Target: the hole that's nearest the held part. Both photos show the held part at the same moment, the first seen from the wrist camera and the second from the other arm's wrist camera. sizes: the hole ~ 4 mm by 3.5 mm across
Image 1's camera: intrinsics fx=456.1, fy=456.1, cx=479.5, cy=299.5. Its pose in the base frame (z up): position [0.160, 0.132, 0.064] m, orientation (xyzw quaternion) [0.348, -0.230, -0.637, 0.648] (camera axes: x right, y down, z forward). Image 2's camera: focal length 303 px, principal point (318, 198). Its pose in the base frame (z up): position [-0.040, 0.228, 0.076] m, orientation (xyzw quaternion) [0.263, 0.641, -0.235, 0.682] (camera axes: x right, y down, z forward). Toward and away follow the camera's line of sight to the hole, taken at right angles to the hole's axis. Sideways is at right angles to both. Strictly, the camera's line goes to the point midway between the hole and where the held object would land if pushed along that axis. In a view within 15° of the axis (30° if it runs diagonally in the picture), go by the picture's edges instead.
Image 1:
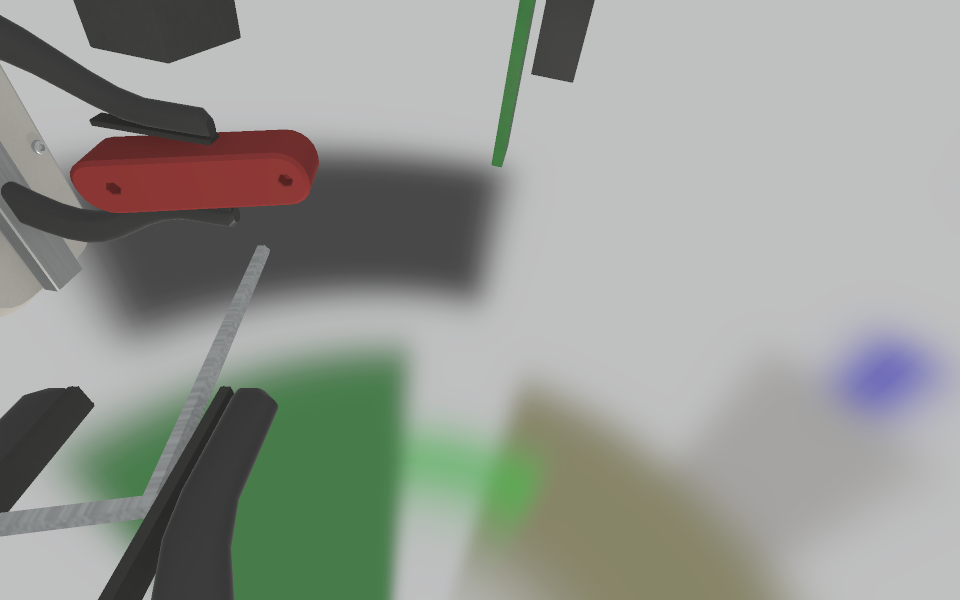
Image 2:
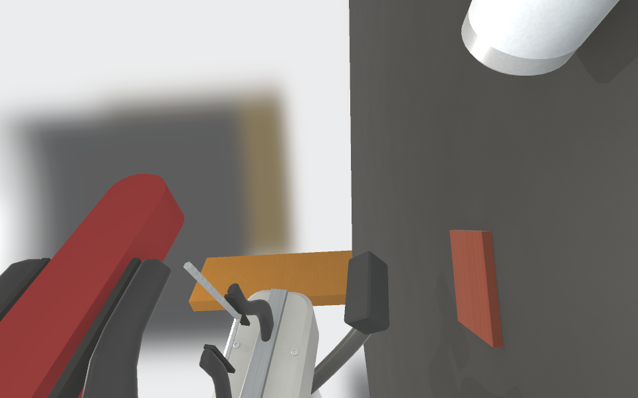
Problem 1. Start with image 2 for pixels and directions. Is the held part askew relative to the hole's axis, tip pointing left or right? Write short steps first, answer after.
Tip at (187, 265)
50 mm back along its center line: (229, 308)
If it were straight, that would be at (220, 312)
The difference has a component of 9.2 px right
At about 2.1 px/mm, that's 9.2 / 2.1 = 4.4 mm
Its tail end leans asin(4.4 / 50) = 5° that way, so its tip points left
Final answer: Left
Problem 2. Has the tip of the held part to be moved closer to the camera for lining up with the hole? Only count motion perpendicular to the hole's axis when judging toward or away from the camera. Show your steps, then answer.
Image 2: tip at (187, 265), hole at (161, 223)
Image 1: tip at (263, 250), hole at (285, 180)
Let g be the gap along the axis, d the offset away from image 2's camera, and s the offset to the right in image 2
s ≈ -1.1 mm
In image 2 it looks 19.4 mm out along the axis: 0.71 g - 0.7 d = 19.4
In image 1 it looks 1.9 mm across the axis (right is positive): 0.97 d + 0.26 s = 1.9
Solving: g = 29.5 mm, d = 2.3 mm
Final answer: Yes
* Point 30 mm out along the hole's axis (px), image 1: (256, 244)
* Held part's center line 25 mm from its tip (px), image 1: (233, 317)
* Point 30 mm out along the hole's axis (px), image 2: (192, 268)
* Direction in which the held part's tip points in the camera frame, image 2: [-0.11, -0.63, -0.77]
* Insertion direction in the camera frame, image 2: [-0.02, -0.66, -0.75]
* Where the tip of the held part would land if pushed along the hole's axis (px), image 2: (156, 220)
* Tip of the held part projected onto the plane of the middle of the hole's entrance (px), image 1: (289, 187)
